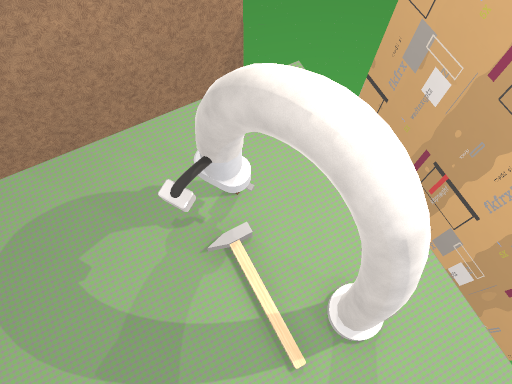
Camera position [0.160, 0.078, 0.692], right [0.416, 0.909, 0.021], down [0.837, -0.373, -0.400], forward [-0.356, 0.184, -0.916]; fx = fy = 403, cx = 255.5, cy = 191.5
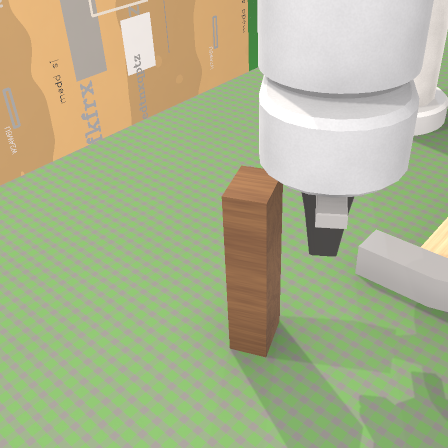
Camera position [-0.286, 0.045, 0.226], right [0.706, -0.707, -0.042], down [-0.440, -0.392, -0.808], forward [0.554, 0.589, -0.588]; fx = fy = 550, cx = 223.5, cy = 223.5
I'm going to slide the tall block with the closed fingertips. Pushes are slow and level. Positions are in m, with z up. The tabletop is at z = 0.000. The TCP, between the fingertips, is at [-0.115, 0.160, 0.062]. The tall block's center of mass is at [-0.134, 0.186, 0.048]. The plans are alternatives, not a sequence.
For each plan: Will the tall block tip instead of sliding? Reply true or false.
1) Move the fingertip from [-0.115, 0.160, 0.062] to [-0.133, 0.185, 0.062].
true
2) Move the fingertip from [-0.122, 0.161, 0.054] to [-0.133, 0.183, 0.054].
true
